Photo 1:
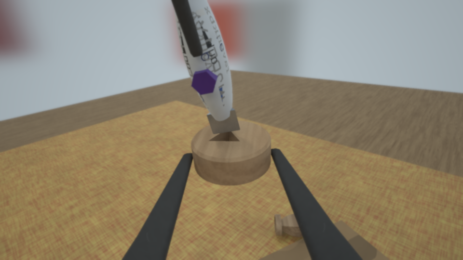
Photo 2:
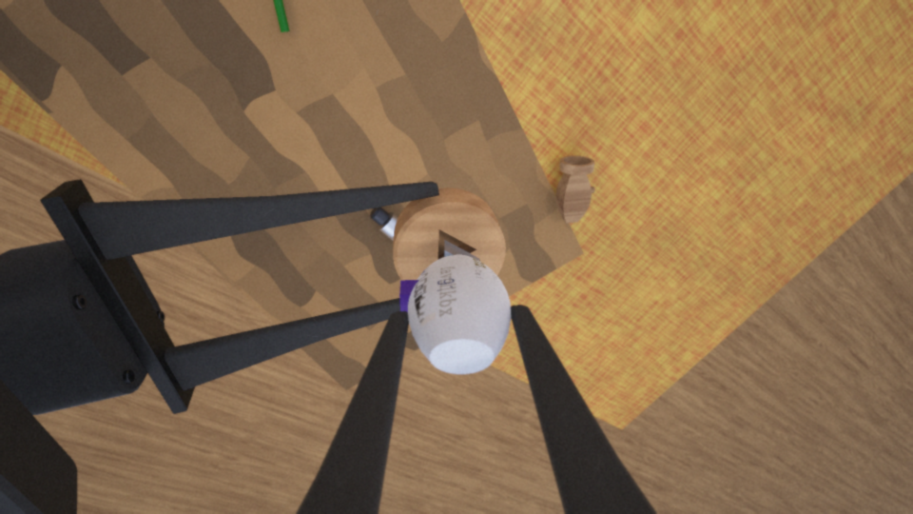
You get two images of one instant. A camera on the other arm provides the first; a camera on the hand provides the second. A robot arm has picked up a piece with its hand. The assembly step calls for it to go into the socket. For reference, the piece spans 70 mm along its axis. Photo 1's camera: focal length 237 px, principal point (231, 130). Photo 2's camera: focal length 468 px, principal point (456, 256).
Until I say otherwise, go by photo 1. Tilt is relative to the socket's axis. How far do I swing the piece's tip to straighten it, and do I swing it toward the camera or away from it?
3.7°, toward the camera
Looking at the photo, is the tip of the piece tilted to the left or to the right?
To the right.
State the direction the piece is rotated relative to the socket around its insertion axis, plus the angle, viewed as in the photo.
counterclockwise, 2.8°
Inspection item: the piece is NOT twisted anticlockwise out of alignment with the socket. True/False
False
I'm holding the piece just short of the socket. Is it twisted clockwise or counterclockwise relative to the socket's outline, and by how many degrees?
Counterclockwise, 2.8 degrees.
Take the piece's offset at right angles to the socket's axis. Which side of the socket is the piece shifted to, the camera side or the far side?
The far side, 1.4 mm.
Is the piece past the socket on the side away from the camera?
Yes
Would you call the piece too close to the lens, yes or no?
No
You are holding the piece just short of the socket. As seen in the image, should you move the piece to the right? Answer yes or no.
No
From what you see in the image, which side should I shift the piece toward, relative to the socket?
The left
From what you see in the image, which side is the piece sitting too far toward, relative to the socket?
The right
